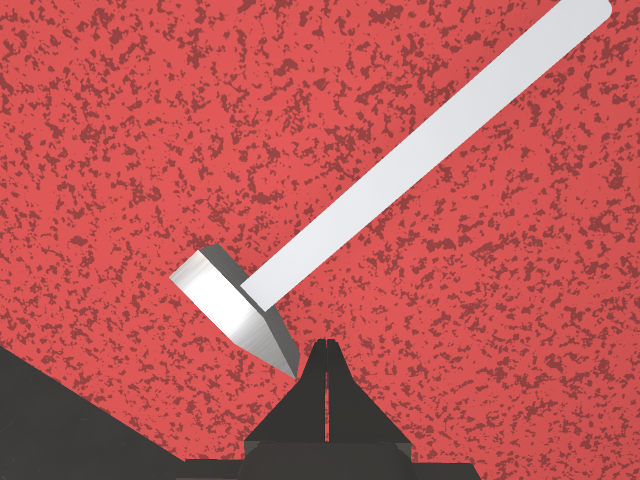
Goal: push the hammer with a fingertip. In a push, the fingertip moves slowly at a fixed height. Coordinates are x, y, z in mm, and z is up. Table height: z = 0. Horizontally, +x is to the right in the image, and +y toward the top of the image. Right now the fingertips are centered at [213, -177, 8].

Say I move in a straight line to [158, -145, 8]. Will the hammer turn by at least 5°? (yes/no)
yes
